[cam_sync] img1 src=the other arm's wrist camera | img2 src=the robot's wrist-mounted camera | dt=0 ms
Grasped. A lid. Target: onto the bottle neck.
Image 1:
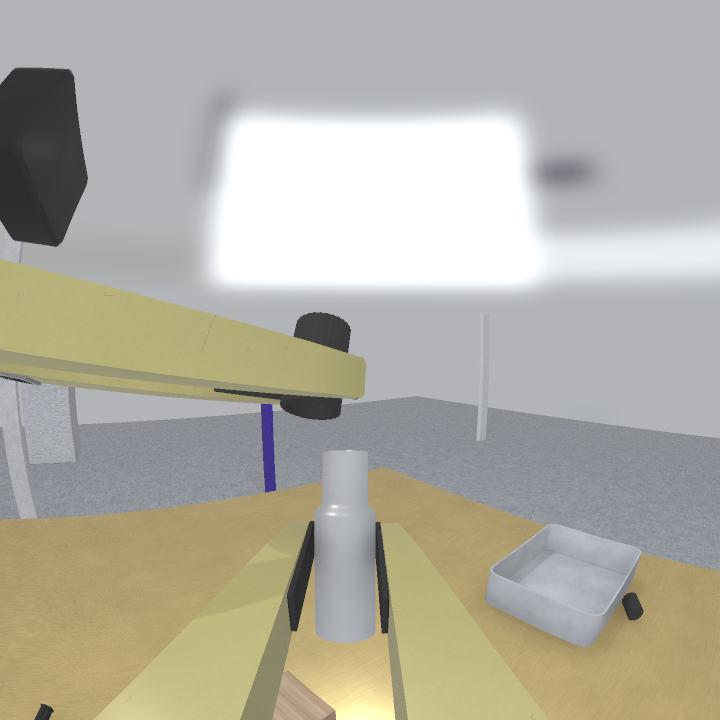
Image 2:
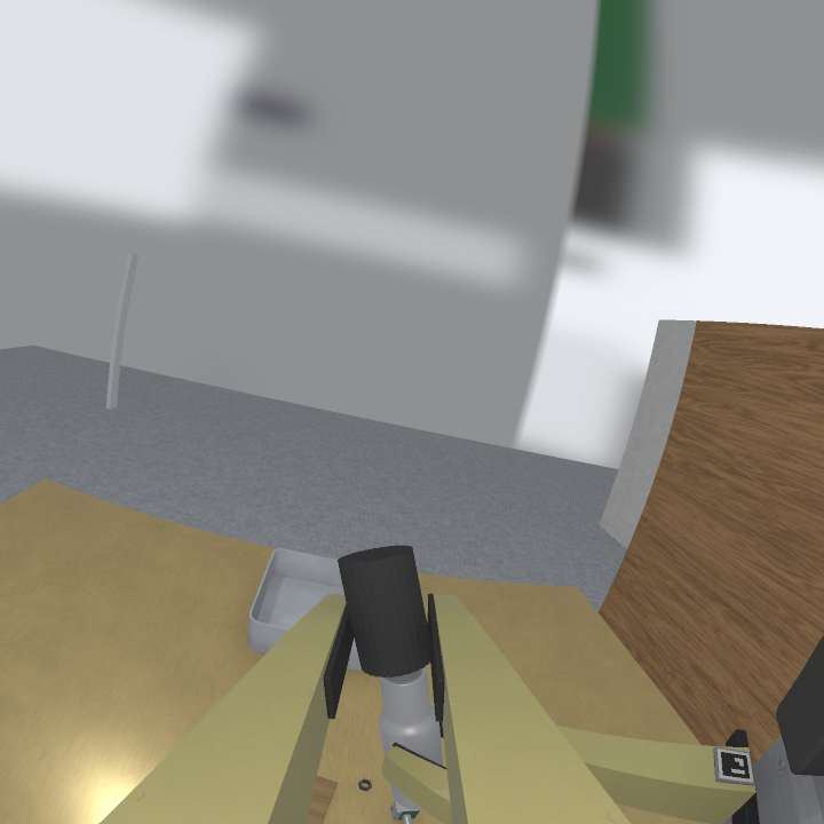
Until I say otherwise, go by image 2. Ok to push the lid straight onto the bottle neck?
No. Tilt the lid's back end 5° right and 10° toward the camera, pivoting on its leading end. Move the lid 1.1 mm right and 12.2 mm away from the camera. Then guide it straight on.
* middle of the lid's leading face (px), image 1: [310, 410]
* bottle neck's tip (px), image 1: [345, 451]
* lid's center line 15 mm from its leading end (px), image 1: [317, 366]
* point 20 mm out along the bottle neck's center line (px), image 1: [345, 390]
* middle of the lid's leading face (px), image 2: [397, 661]
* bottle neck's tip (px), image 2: [402, 671]
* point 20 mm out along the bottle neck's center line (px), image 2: [395, 614]
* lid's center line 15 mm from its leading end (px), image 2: [386, 609]
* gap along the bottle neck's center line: 12.2 mm
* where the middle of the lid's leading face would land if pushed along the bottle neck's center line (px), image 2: [401, 695]
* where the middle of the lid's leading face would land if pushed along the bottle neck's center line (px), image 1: [309, 449]

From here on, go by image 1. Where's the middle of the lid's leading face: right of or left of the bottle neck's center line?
left

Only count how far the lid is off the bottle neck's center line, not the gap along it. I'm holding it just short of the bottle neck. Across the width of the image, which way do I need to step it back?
To the right.

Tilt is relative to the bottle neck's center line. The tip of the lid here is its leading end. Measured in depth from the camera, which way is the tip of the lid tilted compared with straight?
Toward the camera
